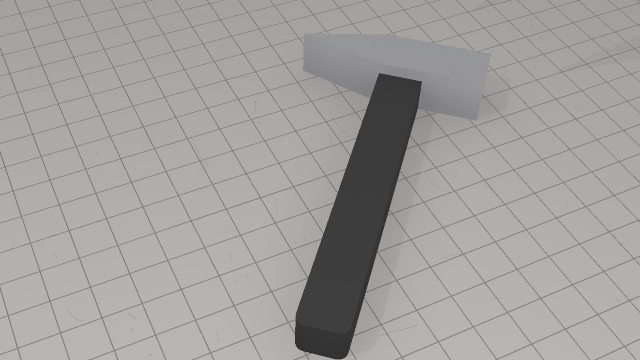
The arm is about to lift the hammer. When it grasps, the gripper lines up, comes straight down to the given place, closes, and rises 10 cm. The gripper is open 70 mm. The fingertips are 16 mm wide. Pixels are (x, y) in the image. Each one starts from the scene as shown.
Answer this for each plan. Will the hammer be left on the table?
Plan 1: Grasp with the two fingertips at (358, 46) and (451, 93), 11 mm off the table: Yes.
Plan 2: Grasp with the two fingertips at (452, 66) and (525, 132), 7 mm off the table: Yes.
